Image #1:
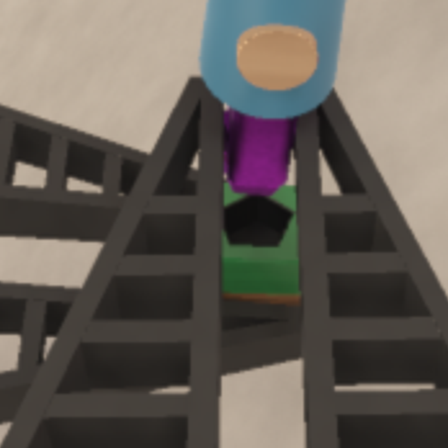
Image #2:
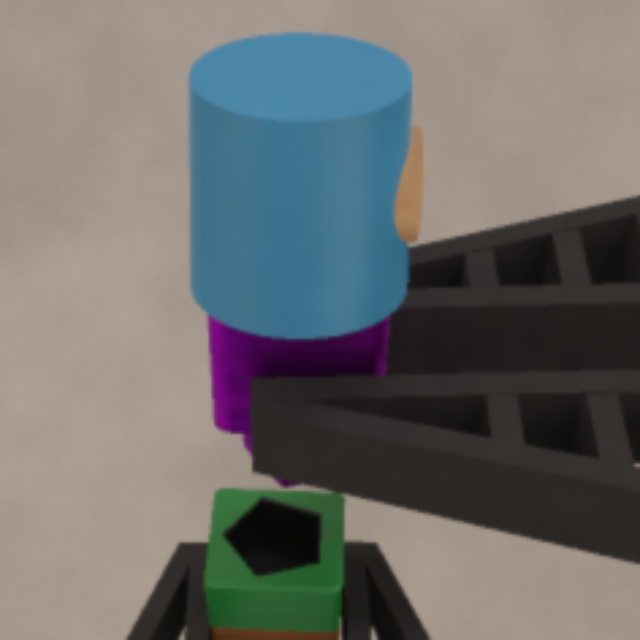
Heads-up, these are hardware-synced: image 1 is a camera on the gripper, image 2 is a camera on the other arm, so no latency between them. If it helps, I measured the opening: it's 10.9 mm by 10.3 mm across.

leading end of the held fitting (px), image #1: x=252, y=175
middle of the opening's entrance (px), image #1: x=255, y=220
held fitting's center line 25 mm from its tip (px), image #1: x=271, y=33
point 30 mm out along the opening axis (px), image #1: x=253, y=64
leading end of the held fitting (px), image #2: x=296, y=461
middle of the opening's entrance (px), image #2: x=276, y=536
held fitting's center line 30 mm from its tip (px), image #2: x=299, y=177
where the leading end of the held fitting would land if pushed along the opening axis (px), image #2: x=296, y=538
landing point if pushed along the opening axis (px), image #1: x=253, y=232
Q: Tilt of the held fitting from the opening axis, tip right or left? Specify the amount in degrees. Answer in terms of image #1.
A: left, 5.8 degrees
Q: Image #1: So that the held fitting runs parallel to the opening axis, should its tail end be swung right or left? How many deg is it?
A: left, 5.8 degrees
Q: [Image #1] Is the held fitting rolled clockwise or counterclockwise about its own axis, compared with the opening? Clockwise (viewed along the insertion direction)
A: counterclockwise
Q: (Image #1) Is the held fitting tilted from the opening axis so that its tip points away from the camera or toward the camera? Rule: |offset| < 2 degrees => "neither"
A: neither
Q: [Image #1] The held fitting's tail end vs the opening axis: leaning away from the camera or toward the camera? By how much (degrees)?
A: toward, 0.5 degrees
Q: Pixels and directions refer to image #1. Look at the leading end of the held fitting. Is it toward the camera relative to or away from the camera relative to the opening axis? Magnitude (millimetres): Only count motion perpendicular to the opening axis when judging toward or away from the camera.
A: toward, 2 mm
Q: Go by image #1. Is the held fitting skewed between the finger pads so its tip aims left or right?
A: left
